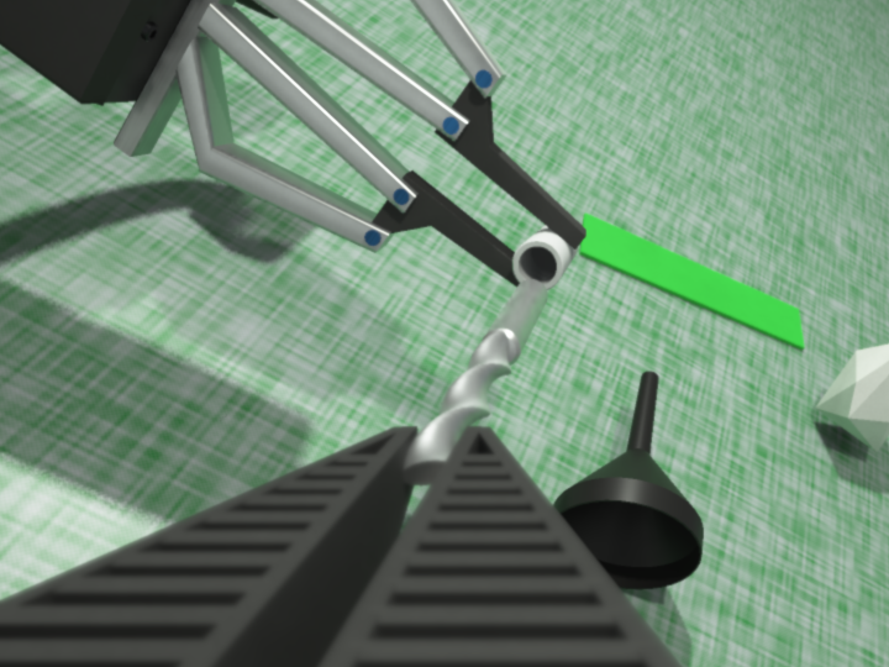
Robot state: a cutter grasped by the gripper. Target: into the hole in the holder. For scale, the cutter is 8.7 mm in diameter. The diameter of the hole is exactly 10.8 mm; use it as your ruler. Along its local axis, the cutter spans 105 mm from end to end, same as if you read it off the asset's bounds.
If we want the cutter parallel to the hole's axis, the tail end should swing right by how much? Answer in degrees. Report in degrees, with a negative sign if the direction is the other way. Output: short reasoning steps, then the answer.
Leading end at [532, 294]
50 mm back along its center line: [497, 354]
If it were straight, that would be at [498, 339]
The difference has a component of 1.9 px left
At about 4.73 px/mm, that's 1.9 / 4.73 = 0.4 mm
Its tail end leans asin(0.4 / 50) = 0° that way
=> 0

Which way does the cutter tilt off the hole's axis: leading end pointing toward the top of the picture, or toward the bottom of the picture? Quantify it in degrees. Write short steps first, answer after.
Leading end at [532, 294]
50 mm back along its center line: [497, 354]
If it were straight, that would be at [498, 339]
The difference has a component of 15.1 px toward the bottom of the picture
At about 4.67 px/mm, that's 15.1 / 4.67 = 3.2 mm
Its tail end leans asin(3.2 / 50) = 4° that way, so its leading end points toward the top of the picture
=> up, 4°

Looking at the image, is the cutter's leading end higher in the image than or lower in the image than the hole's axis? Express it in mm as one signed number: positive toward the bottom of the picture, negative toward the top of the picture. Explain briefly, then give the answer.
Leading end at [532, 294], hole at [537, 266]
Gap along the axis ≈ 8.8 mm
Pushed straight in, it lands at [536, 288]
Its miss has a component of 22.5 px toward the bottom of the picture
Scale that way ≈ 3.64 px/mm
Offset = 22.5 / 3.64 = 6.2 mm
=> 6.2

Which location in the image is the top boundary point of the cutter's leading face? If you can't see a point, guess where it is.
[531, 281]

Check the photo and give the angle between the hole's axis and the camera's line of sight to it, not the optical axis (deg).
12°

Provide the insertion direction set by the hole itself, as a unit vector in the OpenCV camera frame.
[0.07, -0.36, 0.93]

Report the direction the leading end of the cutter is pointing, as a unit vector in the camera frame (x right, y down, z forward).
[0.08, -0.42, 0.90]

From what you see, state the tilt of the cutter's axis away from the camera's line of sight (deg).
17°

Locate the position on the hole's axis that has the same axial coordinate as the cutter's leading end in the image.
[533, 271]
